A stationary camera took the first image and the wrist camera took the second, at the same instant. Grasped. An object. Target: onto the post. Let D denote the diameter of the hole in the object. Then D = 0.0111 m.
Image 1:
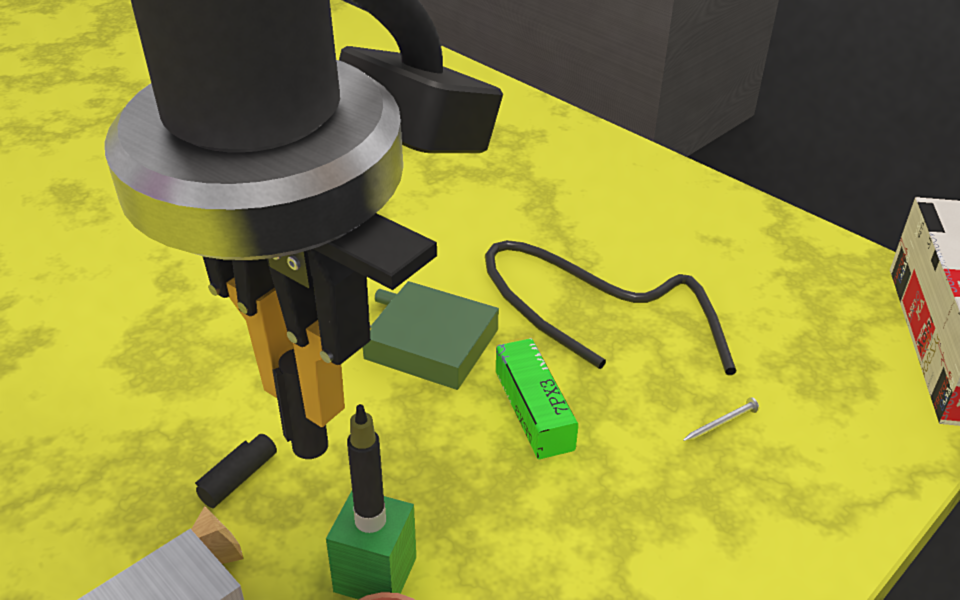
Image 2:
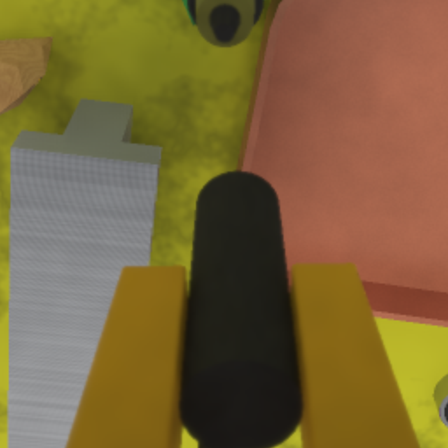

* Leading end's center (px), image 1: (310, 446)
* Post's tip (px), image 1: (360, 406)
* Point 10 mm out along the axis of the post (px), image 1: (358, 389)
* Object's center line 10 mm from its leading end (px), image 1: (307, 428)
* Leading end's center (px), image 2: (237, 207)
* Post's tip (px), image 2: (224, 33)
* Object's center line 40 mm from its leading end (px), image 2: (240, 381)
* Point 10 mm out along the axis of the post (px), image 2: (224, 53)
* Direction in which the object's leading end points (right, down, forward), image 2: [0.00, -0.42, 0.91]
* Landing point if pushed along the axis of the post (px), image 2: (237, 199)
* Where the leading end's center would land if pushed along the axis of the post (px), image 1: (311, 451)

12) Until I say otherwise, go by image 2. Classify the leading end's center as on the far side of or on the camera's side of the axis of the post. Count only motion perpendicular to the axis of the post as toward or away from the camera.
Far side

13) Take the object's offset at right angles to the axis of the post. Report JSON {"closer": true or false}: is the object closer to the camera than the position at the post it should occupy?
{"closer": false}

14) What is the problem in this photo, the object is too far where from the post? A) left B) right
B

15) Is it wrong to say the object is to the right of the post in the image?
No

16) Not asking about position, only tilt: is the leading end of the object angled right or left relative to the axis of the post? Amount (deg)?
0°
